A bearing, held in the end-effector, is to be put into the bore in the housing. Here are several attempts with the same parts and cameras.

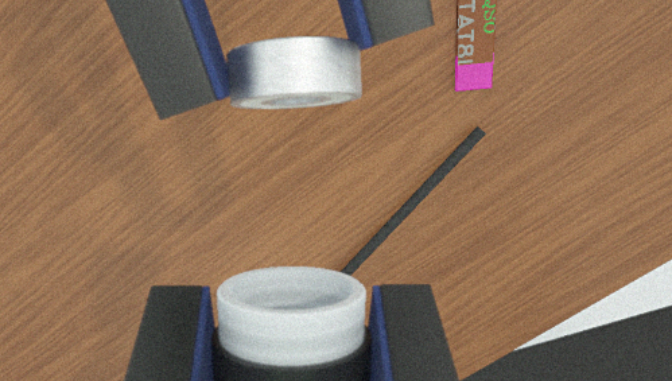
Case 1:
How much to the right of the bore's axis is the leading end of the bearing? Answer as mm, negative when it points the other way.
+1.0
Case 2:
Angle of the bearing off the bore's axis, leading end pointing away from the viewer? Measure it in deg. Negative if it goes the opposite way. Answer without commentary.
-9.5
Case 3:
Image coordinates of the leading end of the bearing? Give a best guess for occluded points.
(296, 101)

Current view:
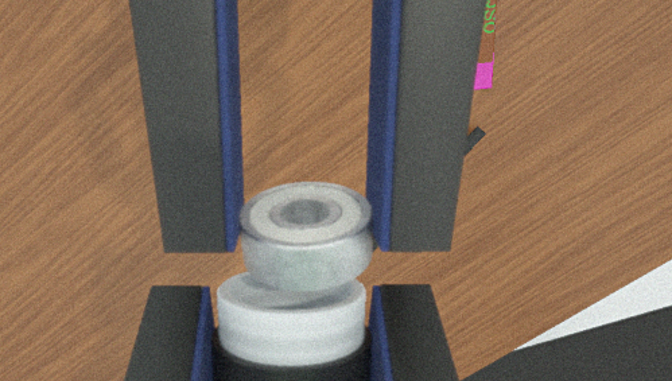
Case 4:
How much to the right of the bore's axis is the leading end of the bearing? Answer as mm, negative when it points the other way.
+2.8
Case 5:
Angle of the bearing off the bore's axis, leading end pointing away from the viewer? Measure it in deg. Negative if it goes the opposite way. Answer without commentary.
+16.8
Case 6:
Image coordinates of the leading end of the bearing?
(307, 252)
